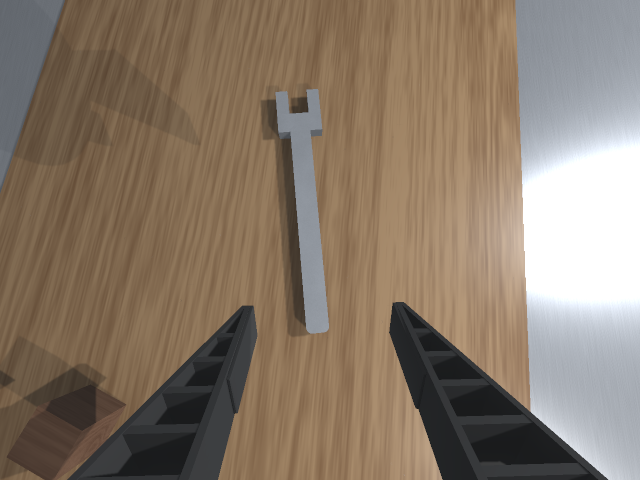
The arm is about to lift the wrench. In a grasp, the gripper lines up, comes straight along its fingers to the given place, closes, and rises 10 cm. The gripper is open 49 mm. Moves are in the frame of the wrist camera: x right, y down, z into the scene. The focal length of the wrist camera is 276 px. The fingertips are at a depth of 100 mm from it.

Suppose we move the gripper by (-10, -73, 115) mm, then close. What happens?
It's held firmly, and lifts cleanly.

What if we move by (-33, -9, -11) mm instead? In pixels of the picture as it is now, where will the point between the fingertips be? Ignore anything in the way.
(220, 302)

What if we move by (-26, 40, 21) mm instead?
(263, 395)

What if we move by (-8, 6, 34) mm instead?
(305, 310)

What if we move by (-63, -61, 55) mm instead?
(209, 183)

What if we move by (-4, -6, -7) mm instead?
(311, 307)

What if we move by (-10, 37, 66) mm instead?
(305, 348)

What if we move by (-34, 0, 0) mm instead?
(229, 319)

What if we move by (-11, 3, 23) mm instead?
(299, 311)
